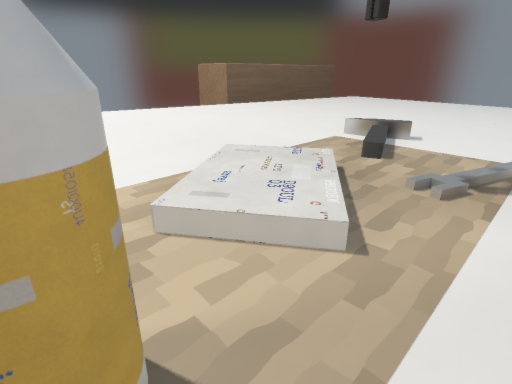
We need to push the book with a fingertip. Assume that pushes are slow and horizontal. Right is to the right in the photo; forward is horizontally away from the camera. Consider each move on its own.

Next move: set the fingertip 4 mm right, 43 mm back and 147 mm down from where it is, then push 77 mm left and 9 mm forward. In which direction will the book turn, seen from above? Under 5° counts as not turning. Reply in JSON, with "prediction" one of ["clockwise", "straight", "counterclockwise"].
{"prediction": "straight"}

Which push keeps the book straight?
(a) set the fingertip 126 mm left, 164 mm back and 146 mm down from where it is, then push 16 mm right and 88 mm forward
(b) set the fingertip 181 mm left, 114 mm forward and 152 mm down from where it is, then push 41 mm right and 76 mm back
(a)

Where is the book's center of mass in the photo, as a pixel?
(265, 179)

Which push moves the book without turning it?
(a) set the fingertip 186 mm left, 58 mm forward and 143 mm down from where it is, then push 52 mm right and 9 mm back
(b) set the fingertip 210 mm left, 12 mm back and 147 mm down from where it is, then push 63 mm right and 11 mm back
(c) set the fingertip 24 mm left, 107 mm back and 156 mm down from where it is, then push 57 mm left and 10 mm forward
(b)

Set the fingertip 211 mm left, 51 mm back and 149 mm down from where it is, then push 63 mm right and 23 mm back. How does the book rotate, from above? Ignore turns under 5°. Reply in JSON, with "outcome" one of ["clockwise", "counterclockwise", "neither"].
{"outcome": "counterclockwise"}

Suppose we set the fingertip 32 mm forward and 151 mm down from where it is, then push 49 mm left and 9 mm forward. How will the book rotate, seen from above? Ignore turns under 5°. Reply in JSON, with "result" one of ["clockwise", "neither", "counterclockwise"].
{"result": "counterclockwise"}
